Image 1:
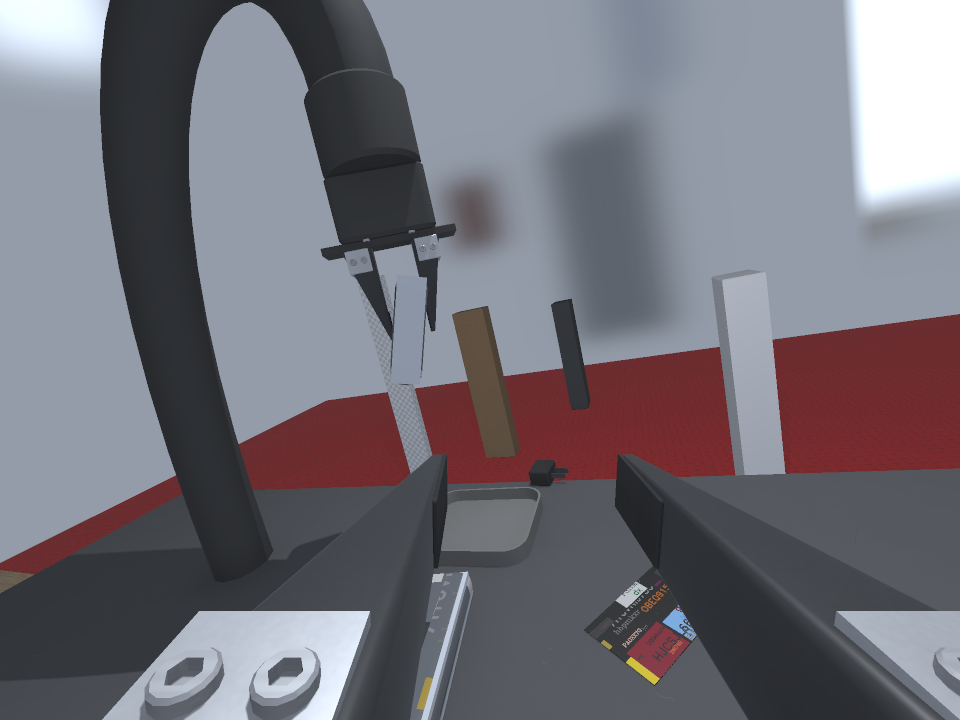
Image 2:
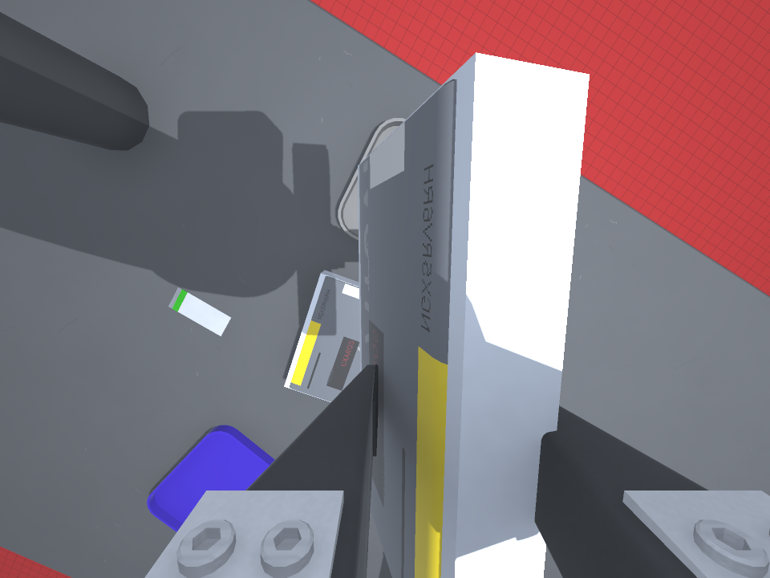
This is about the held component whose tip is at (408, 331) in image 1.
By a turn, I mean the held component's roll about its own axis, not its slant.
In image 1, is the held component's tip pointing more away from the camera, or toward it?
toward
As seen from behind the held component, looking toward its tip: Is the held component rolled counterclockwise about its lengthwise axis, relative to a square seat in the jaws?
yes
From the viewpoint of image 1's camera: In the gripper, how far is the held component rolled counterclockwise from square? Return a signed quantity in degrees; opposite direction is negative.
-17
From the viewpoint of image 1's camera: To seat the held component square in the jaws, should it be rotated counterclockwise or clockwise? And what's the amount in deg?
counterclockwise, 17°
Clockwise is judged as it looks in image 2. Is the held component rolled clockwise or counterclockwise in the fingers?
counterclockwise
